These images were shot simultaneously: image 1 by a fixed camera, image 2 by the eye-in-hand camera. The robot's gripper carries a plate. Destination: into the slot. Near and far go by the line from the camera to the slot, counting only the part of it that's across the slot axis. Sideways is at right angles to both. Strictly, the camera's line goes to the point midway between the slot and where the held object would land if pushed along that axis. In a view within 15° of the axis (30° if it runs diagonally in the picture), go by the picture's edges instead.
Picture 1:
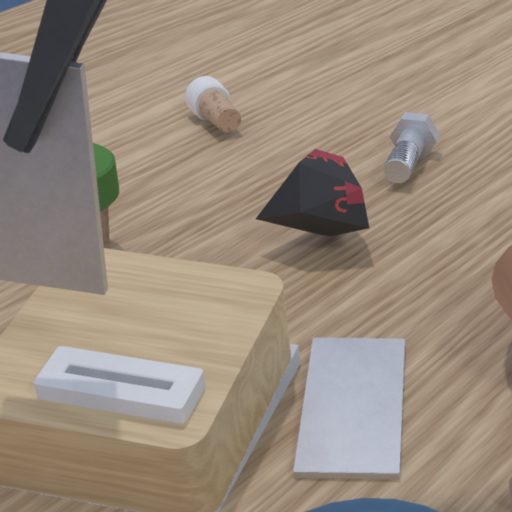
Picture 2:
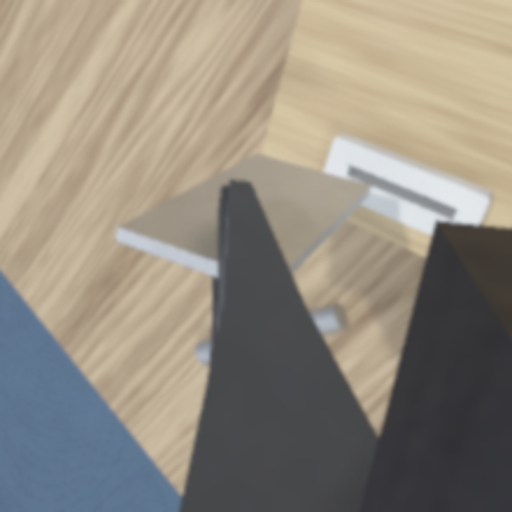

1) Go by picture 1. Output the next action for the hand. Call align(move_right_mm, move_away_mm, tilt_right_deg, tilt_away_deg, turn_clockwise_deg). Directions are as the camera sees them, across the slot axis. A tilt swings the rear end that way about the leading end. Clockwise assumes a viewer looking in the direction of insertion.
align(11.8, -14.6, -6, 0, 6)
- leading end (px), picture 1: [50, 284]
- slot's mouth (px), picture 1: [118, 376]
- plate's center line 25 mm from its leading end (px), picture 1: [40, 210]
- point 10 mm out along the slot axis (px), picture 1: [112, 350]
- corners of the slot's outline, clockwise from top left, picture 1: [69, 363], [173, 381], [169, 389], [63, 371]
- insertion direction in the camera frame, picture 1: [0.02, 0.76, 0.65]
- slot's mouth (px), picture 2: [399, 191]
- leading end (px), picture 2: [311, 173]
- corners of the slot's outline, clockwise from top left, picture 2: [349, 165], [457, 209], [452, 220], [345, 175]
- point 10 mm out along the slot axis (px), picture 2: [388, 201]
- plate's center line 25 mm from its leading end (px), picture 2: [277, 197]
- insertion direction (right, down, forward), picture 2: [0.54, -0.25, 0.80]
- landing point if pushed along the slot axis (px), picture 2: [347, 152]
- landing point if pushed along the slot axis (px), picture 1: [69, 354]
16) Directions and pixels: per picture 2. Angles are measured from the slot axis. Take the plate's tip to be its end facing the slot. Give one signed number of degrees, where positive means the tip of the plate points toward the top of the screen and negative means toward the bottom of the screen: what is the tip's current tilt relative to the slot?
-2
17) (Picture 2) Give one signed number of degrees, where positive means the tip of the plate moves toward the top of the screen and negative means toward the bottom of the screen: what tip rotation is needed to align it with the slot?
2
